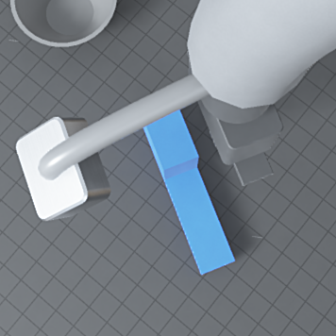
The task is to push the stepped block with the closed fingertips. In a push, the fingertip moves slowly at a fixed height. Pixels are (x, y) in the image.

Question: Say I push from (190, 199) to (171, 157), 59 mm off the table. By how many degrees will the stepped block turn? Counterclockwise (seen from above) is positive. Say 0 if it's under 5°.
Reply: 0
